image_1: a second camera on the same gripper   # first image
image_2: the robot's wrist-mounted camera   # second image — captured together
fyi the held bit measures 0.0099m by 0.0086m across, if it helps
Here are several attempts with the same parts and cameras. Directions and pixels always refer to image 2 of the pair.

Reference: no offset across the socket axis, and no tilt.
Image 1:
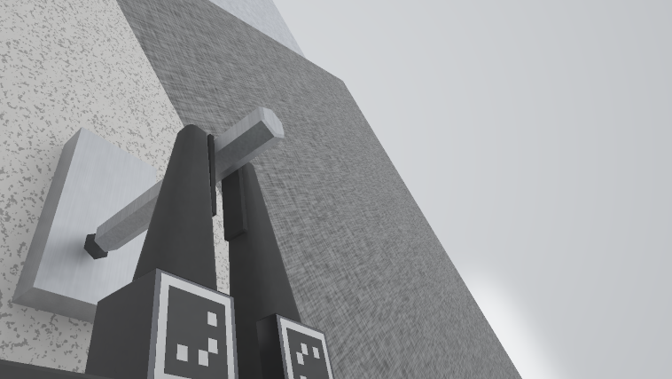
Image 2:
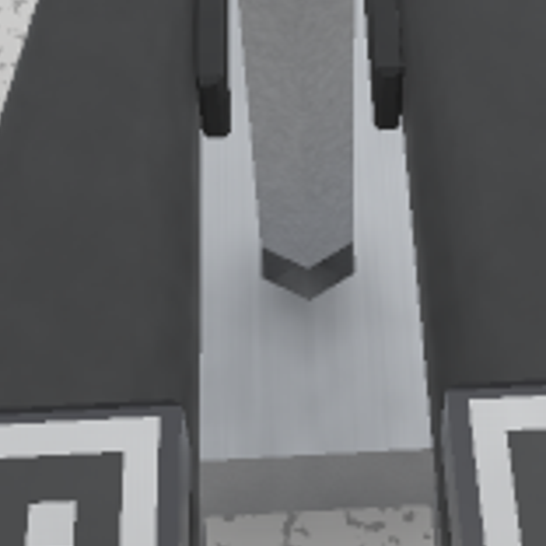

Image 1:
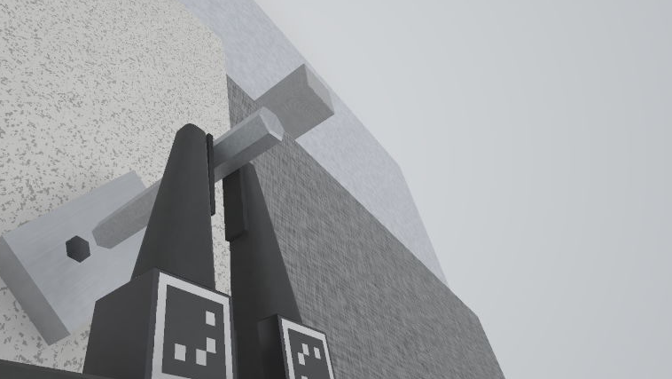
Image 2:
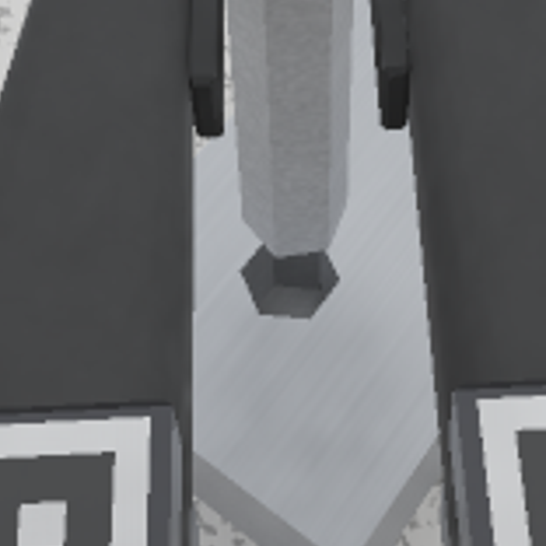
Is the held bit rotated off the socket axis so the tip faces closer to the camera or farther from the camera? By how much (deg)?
0.7 deg farther
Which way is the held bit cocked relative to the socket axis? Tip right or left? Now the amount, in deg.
0.8 deg left
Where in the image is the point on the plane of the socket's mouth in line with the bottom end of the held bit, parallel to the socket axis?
[298, 288]
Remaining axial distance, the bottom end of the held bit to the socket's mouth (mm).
15.4 mm

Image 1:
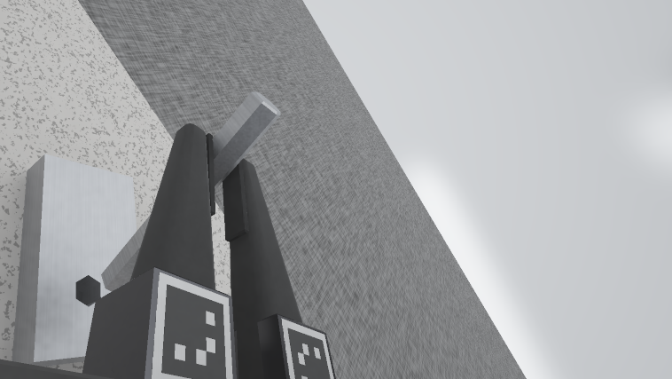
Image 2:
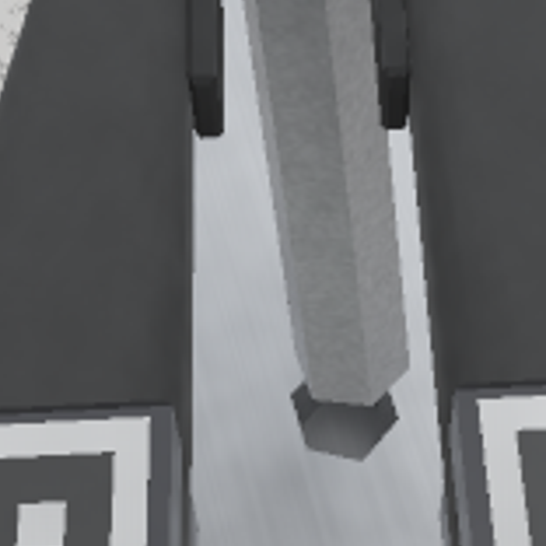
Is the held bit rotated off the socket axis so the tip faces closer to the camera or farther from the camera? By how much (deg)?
20.1 deg closer
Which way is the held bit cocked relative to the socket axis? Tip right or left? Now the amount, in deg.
6.9 deg right
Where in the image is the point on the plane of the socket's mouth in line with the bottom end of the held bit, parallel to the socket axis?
[349, 423]
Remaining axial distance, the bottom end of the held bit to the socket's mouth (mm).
14.6 mm

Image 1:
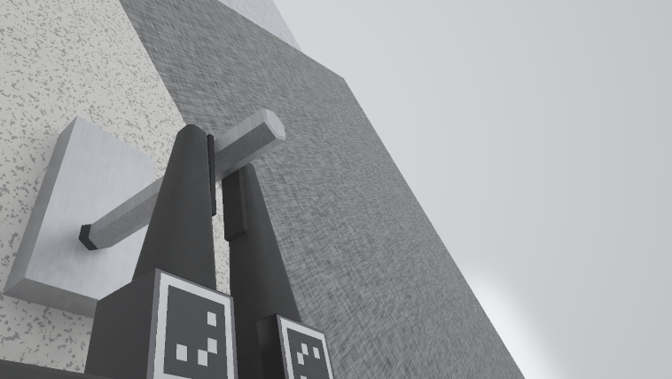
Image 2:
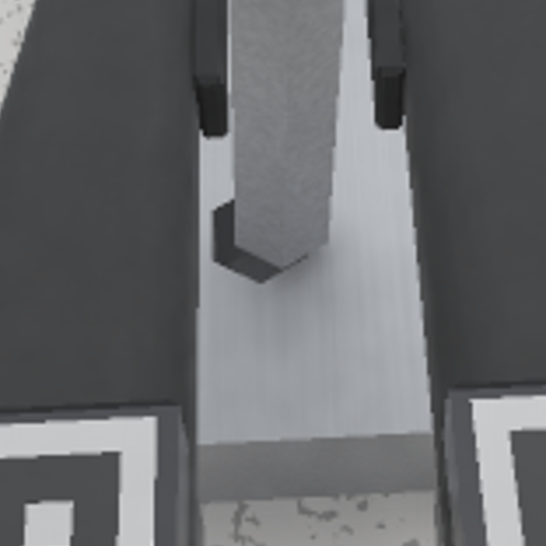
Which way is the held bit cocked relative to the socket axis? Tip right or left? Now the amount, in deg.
2.5 deg left
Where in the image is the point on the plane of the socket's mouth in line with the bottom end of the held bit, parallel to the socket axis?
[281, 228]
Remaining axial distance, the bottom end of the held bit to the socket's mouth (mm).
1.2 mm

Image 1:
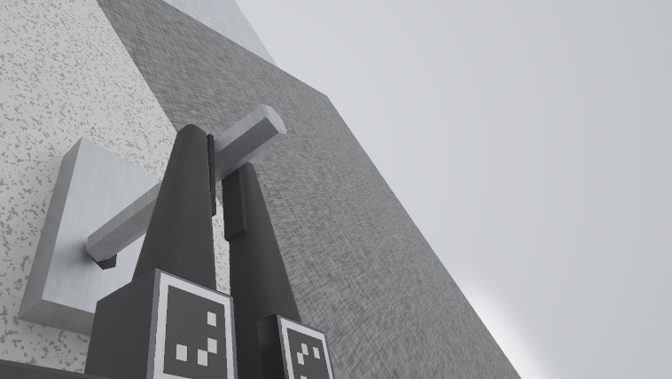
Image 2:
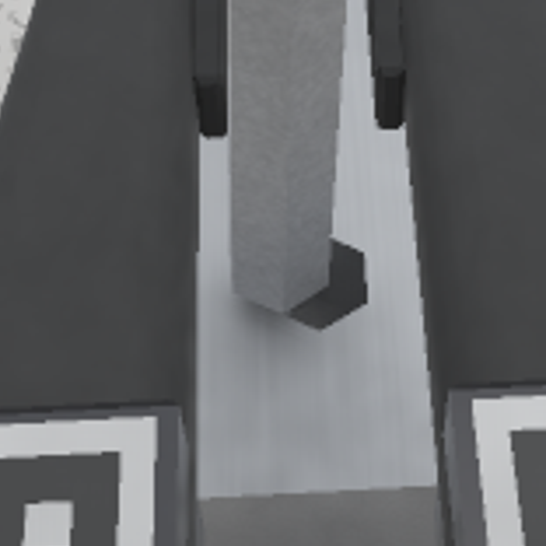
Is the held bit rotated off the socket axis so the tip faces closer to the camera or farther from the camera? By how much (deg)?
0.4 deg closer
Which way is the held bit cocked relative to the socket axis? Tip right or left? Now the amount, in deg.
3.0 deg left
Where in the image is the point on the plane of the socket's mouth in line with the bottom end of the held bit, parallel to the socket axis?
[278, 275]
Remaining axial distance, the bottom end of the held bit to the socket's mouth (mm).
1.1 mm
